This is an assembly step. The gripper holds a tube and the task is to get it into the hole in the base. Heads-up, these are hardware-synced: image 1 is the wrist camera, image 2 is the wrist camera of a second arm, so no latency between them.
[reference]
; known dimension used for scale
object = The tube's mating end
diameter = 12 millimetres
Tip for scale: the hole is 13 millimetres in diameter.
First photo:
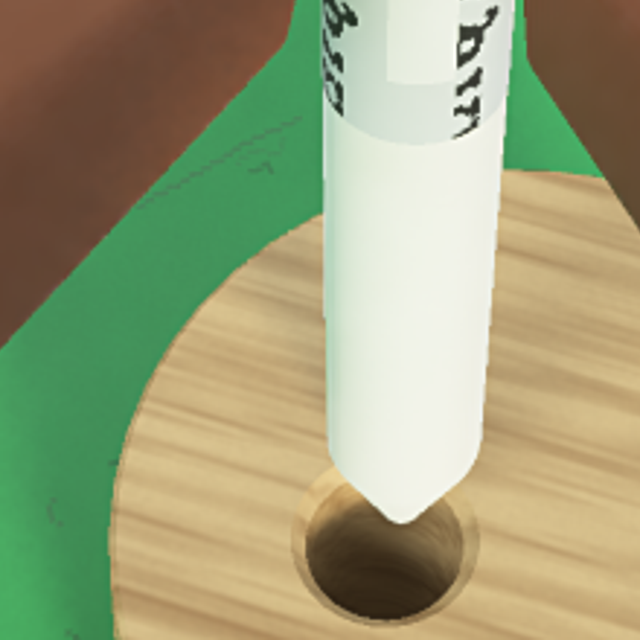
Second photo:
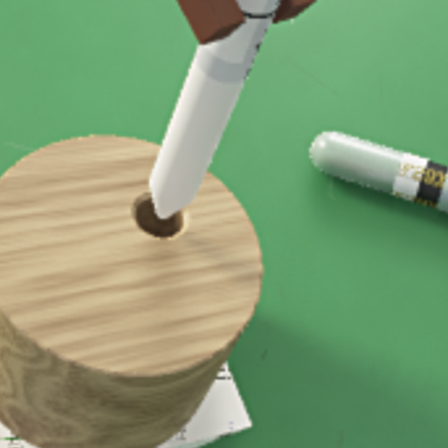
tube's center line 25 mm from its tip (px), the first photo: [407, 323]
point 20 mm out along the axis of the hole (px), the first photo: [399, 393]
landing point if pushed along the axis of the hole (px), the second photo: [160, 219]
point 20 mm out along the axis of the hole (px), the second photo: [179, 165]
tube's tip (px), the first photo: [401, 505]
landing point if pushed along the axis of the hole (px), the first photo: [399, 522]
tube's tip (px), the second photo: [162, 214]
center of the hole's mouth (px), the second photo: [160, 214]
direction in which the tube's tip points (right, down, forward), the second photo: [-0.29, 0.63, 0.72]
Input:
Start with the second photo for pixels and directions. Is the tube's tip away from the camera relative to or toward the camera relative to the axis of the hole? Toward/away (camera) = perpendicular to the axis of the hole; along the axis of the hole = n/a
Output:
toward
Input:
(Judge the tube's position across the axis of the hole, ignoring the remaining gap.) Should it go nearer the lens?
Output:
No
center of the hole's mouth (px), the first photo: [385, 536]
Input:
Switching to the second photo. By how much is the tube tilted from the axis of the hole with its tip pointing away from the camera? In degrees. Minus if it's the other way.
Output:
-2
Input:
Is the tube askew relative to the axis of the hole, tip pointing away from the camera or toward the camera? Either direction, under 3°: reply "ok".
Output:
ok
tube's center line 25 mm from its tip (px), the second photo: [188, 148]
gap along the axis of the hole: 0.002 m
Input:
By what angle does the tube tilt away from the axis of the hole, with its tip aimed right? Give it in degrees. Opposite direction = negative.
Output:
-1
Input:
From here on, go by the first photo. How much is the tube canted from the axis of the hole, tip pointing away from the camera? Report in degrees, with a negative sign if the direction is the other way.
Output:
1
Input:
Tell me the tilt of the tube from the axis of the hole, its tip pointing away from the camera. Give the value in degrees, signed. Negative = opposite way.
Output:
1
